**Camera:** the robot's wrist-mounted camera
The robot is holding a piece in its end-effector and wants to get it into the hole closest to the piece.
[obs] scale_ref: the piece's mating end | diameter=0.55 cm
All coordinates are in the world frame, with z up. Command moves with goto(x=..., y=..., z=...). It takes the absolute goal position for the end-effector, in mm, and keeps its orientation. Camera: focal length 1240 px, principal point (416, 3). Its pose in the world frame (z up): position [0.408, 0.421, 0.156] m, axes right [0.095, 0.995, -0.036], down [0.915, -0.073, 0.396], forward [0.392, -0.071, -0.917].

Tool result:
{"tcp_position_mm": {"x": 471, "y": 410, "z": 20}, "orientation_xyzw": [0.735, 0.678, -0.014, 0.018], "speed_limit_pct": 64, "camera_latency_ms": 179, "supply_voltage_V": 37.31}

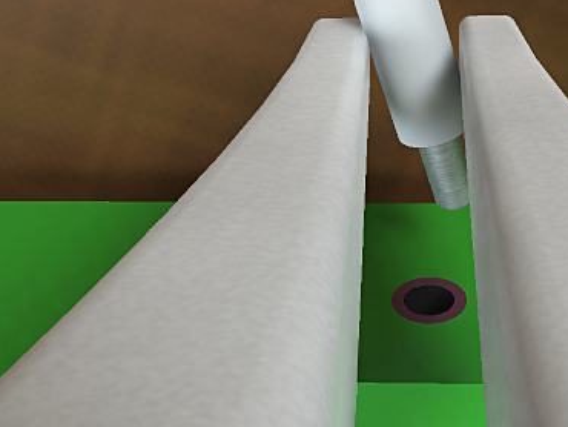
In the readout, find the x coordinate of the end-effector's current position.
471 mm
